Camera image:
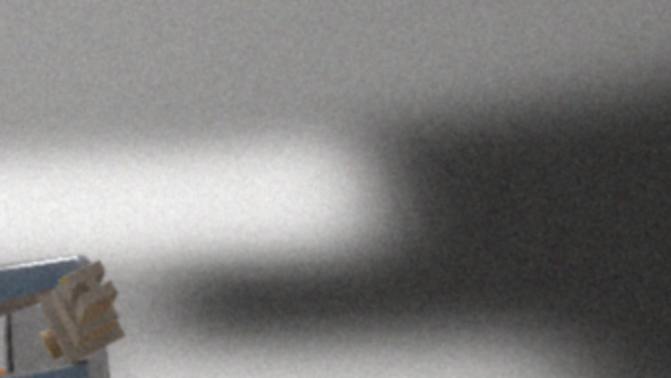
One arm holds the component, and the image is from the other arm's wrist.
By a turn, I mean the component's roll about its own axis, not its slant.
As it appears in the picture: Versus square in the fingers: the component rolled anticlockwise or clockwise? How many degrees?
24.7 degrees anticlockwise
